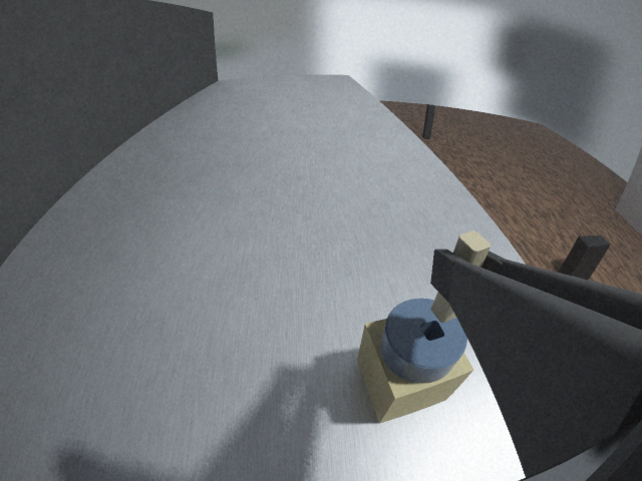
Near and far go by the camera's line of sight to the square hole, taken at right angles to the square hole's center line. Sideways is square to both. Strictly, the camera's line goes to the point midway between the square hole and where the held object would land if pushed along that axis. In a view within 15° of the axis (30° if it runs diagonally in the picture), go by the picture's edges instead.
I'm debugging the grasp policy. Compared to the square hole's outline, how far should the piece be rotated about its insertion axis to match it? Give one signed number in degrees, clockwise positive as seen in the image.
8°
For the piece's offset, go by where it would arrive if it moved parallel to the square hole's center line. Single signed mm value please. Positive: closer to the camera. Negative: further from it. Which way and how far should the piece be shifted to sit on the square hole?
2.4
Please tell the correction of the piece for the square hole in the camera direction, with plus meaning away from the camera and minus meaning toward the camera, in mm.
-2.4 mm
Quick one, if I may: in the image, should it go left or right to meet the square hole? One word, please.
left
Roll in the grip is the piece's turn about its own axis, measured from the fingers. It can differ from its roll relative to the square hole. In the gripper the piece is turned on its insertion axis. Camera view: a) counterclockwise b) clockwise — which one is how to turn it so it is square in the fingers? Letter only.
b
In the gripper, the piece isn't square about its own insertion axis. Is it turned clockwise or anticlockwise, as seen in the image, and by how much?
anticlockwise, 21°
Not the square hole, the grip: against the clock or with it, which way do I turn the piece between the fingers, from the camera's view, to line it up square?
with
